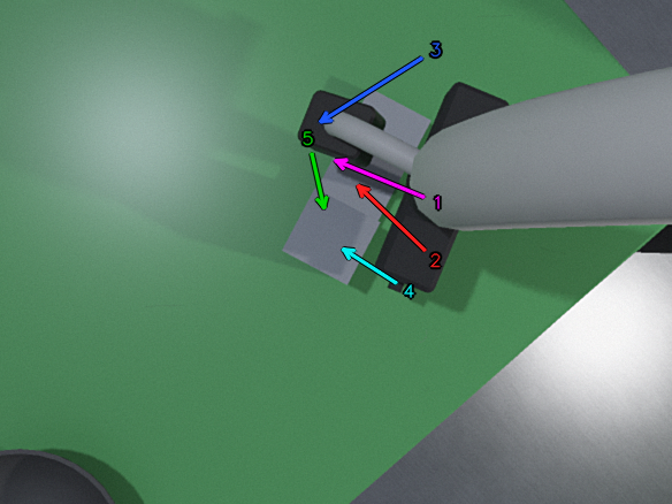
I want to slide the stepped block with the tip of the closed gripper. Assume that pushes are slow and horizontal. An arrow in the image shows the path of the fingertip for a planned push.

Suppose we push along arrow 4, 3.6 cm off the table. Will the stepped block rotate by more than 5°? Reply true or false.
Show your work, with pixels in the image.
The push goes from (395, 282) to (343, 249).
In the image, it goes mostly left.
The center of mass is at (344, 210).
The push's line passes below the center of mass.
Pushing left, below the center of mass, turns it clockwise.
Answer: true
